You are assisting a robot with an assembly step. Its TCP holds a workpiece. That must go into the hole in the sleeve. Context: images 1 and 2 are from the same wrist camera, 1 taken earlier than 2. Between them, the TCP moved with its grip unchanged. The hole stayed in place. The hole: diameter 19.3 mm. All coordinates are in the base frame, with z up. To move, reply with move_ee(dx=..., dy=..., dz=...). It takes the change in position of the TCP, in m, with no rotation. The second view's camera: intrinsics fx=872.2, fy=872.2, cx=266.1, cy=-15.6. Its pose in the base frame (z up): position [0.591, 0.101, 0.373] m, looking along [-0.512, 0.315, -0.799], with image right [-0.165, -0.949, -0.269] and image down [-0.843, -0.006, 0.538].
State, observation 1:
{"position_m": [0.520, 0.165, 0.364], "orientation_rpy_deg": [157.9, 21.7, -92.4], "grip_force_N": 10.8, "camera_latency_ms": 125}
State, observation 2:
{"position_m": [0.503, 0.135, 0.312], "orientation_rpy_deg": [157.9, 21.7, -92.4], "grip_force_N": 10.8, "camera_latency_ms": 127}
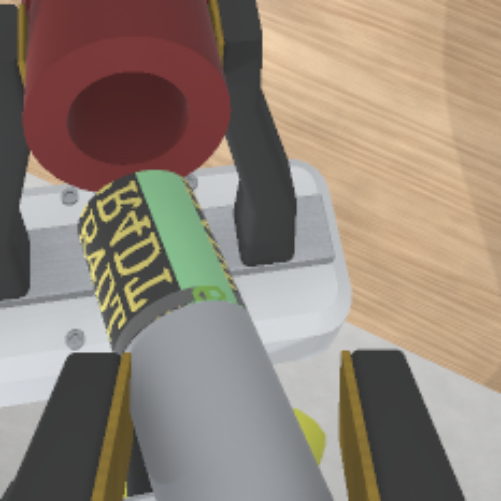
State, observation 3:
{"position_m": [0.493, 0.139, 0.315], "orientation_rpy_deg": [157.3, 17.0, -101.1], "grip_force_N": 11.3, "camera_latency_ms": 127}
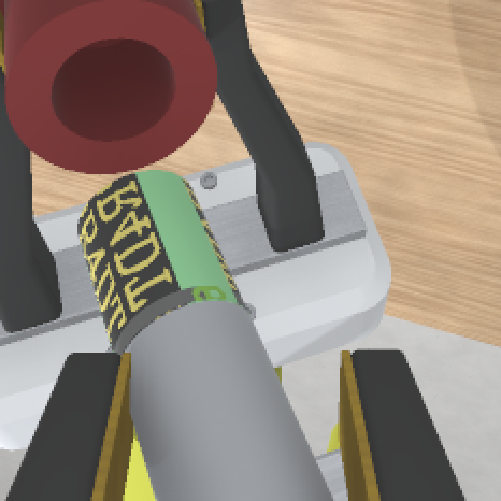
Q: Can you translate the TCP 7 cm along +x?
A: move_ee(dx=0.070, dy=0.000, dz=0.000)

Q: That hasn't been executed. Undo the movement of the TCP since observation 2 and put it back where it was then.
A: move_ee(dx=0.010, dy=-0.004, dz=-0.003)
